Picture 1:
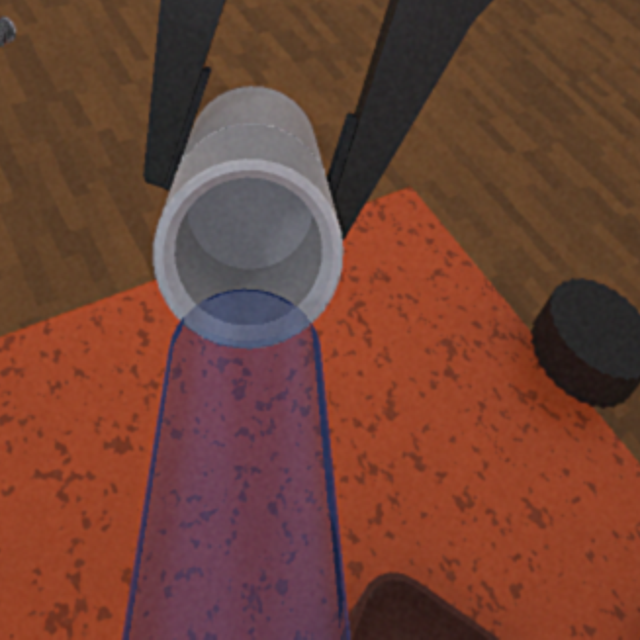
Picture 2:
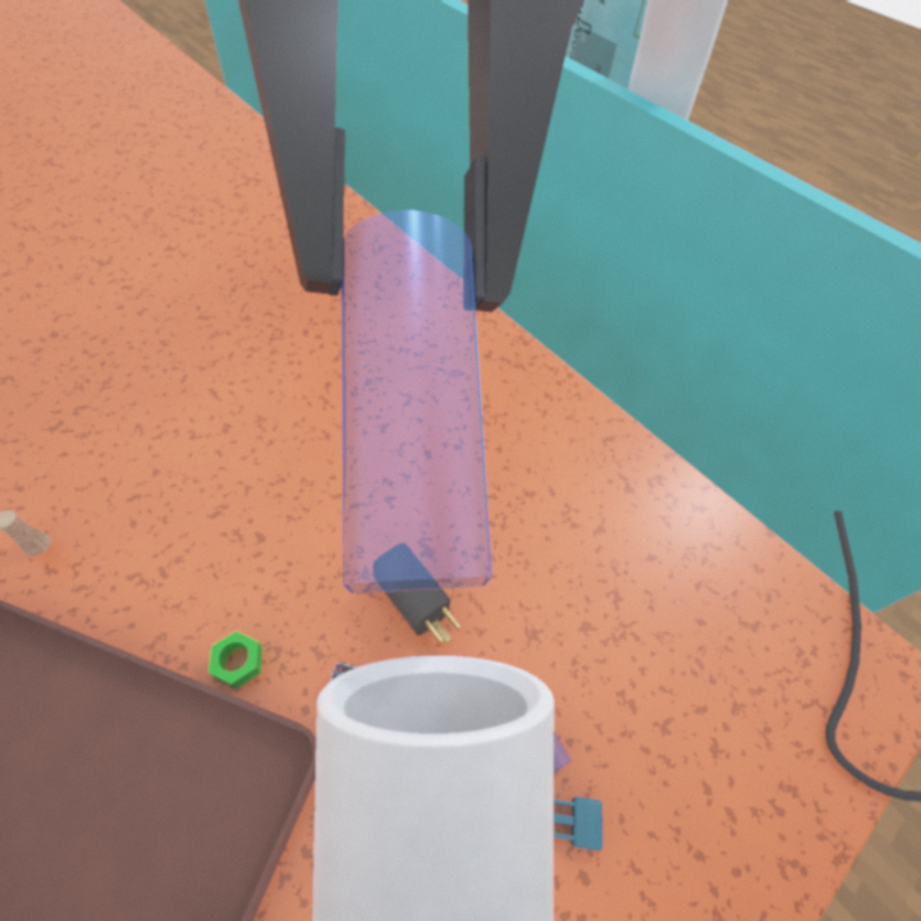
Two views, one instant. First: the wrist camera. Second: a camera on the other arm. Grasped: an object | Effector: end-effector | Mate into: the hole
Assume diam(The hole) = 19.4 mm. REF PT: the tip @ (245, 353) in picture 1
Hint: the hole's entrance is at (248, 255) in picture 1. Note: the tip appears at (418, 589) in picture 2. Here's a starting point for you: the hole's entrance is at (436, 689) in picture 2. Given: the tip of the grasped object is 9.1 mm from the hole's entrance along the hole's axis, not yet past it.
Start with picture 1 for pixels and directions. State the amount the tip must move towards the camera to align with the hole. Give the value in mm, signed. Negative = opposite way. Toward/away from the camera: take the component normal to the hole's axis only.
8.3
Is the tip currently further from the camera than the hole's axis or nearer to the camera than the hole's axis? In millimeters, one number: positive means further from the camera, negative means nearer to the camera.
8.3
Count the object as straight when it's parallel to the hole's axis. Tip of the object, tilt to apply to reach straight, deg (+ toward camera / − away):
-11°
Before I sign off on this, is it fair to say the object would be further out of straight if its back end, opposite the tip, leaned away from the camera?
Yes
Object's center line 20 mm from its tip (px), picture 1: (241, 489)
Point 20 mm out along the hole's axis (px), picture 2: (438, 502)
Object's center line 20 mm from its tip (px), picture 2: (413, 431)
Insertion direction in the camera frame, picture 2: [-0.01, 1.00, -0.05]
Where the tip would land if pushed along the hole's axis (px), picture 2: (417, 665)
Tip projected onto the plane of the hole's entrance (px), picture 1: (246, 319)
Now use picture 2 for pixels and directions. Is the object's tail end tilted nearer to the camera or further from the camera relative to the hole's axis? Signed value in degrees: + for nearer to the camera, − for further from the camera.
-10
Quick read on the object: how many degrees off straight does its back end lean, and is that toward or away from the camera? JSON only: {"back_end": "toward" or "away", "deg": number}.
{"back_end": "away", "deg": 10}
